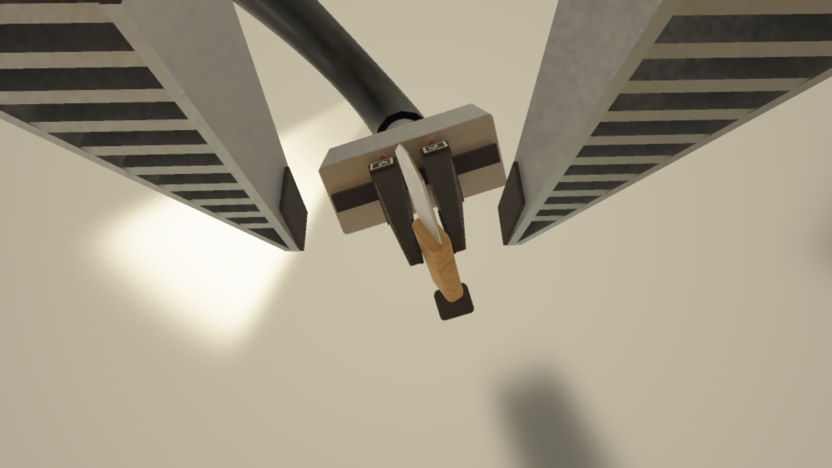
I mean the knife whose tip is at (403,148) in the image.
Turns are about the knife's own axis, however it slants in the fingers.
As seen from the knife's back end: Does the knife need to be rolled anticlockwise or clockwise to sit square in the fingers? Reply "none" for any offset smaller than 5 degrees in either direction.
Anticlockwise
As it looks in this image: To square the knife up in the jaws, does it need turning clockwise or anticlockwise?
Clockwise
